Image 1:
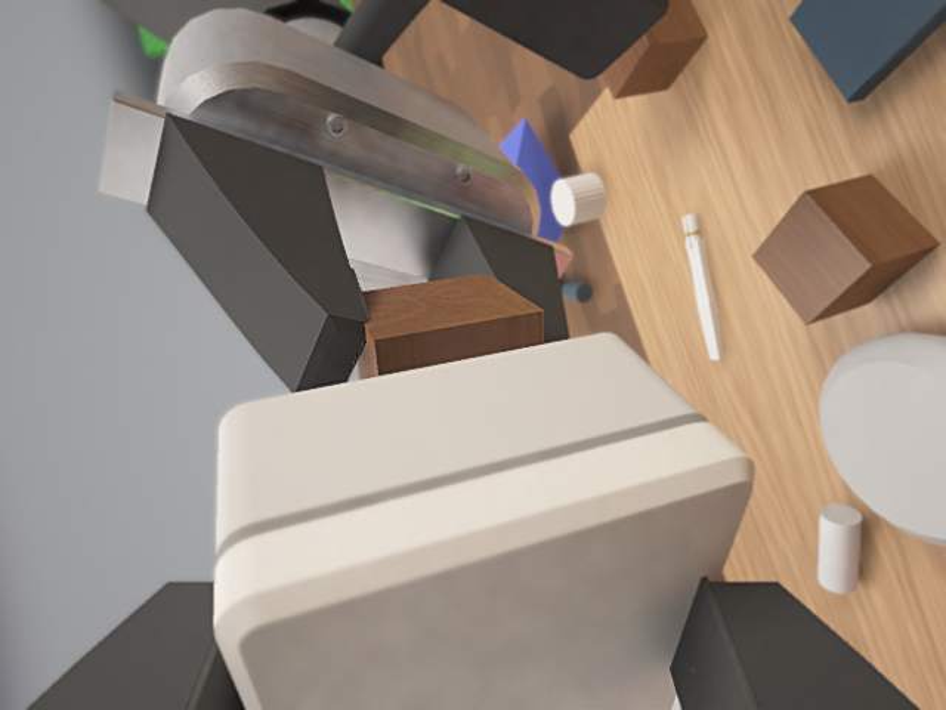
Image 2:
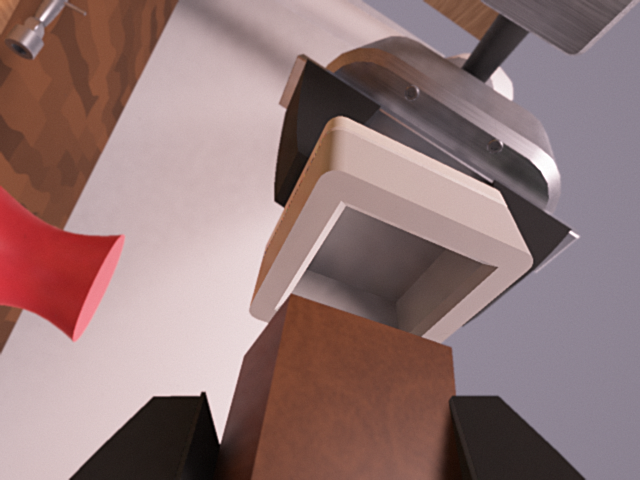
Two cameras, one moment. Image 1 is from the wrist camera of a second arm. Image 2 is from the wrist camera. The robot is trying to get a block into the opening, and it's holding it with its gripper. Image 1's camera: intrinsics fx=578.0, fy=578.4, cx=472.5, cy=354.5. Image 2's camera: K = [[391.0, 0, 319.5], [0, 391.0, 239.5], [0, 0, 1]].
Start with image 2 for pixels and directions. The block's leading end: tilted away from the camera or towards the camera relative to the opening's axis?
towards
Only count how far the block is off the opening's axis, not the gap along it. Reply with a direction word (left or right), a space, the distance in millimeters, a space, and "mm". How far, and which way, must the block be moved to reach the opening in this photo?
right 7.9 mm
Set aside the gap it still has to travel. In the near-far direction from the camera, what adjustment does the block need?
Move it farther from the camera.
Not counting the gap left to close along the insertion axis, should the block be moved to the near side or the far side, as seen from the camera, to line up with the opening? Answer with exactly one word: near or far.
far
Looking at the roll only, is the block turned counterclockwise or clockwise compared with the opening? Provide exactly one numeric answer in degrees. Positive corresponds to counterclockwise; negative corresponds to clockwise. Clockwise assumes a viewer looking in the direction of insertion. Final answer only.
+1
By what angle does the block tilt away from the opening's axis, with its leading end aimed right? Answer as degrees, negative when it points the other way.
+4
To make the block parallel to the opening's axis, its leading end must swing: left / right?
left
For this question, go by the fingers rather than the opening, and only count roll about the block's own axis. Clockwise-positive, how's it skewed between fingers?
+24°
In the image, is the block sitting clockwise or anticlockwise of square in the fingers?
clockwise
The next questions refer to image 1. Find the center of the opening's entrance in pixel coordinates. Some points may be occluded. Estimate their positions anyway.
(446, 512)
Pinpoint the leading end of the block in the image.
(467, 404)
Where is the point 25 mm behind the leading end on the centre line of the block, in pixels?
(425, 350)
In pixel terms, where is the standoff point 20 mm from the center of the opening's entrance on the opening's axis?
(409, 420)
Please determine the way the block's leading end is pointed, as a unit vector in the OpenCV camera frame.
[0.34, 0.35, -0.87]
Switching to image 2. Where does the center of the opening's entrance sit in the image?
(377, 290)
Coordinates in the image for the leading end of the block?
(337, 351)
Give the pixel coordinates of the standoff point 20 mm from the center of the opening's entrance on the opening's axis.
(381, 372)
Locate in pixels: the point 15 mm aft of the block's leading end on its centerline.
(326, 444)
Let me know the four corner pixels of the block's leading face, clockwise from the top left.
(290, 292), (452, 346), (368, 391), (243, 355)
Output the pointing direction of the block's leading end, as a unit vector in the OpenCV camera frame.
[0.13, -0.77, 0.63]
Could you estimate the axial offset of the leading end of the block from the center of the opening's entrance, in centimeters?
1.95 cm
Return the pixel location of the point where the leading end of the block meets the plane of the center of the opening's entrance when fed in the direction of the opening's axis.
(340, 272)
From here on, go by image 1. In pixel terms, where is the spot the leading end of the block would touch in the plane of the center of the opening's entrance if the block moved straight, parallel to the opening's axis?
(514, 488)
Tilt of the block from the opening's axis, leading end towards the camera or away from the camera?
towards
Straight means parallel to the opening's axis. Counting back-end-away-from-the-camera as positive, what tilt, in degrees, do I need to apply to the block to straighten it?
-10 degrees
